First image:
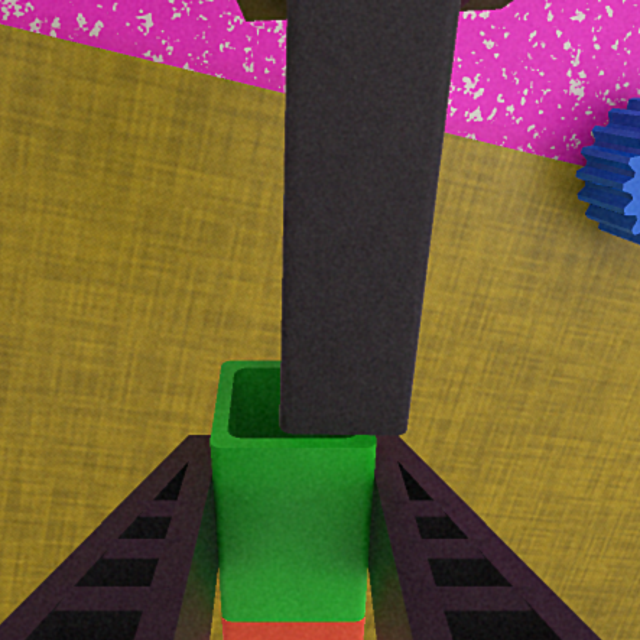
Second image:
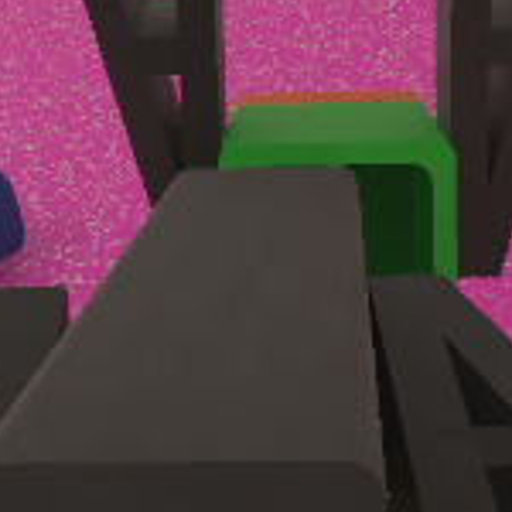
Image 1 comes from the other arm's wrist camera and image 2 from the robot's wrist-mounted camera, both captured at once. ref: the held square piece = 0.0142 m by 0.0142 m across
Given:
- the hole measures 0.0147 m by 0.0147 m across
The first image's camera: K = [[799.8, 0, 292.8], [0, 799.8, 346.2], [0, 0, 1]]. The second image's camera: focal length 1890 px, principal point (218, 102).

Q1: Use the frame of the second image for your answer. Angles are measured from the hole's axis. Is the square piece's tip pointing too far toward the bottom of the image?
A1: Yes
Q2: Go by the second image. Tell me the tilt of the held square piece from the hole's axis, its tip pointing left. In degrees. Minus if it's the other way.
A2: -1
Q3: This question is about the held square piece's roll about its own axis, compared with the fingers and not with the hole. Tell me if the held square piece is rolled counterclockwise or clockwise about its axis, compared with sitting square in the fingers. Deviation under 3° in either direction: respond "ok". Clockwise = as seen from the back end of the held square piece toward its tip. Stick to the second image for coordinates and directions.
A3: ok
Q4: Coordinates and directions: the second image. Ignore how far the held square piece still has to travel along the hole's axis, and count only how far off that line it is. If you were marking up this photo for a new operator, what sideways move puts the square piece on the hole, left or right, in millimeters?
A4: Right, 6 mm
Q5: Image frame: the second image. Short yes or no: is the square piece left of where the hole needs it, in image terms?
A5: Yes
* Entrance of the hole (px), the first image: (293, 400)
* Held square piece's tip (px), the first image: (340, 396)
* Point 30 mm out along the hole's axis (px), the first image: (293, 148)
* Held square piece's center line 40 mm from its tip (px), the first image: (365, 36)
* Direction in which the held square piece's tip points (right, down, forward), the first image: [-0.02, 0.84, 0.53]
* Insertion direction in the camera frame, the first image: [0.00, 0.86, 0.51]
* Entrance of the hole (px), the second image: (338, 258)
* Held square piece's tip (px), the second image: (266, 259)
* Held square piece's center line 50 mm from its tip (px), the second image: (231, 417)
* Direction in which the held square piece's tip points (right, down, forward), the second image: [0.06, -0.08, 1.00]
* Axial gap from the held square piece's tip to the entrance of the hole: 1 mm
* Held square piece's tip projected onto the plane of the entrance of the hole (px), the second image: (266, 257)
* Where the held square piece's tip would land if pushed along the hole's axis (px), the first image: (340, 401)
